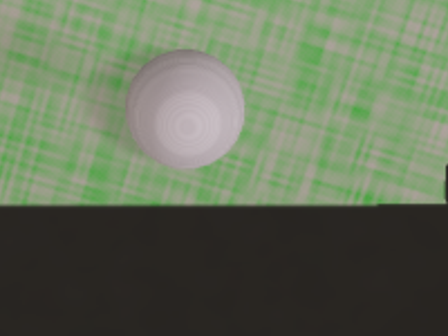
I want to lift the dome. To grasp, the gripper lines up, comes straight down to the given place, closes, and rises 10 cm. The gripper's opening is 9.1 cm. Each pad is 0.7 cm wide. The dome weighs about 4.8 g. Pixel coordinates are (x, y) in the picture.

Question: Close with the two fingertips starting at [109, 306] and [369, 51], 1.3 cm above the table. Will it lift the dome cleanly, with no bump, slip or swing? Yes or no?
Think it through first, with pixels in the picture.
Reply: Way in: clear.
Between the pads: nothing. They close 0.7 cm to the side of it.
Answer: No
